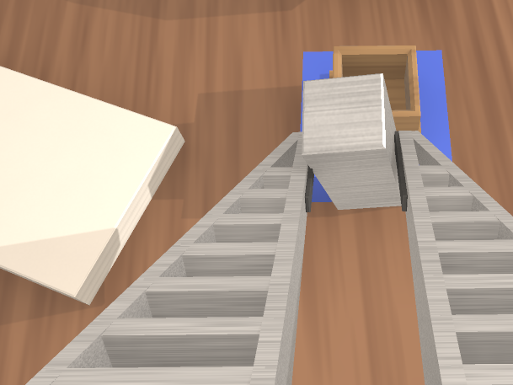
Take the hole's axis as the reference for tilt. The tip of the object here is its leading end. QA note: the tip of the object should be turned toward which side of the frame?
Left

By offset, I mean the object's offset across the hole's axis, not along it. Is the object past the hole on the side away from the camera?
No

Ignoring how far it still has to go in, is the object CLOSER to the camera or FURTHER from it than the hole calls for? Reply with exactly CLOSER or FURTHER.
CLOSER

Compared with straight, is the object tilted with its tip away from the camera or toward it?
It's tilted with its tip away from the camera.

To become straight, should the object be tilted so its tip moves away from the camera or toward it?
It should be tilted so its tip moves toward the camera.
